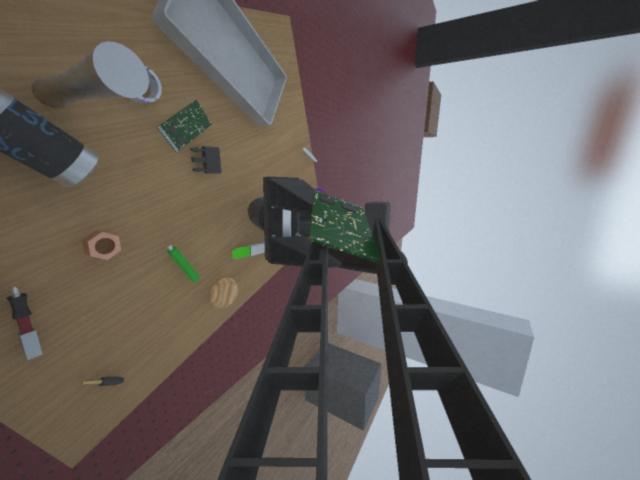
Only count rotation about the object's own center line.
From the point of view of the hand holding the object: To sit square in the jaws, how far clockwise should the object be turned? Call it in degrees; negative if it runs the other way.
-23
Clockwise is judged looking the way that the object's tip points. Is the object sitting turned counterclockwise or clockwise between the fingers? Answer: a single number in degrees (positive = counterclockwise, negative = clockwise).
-23
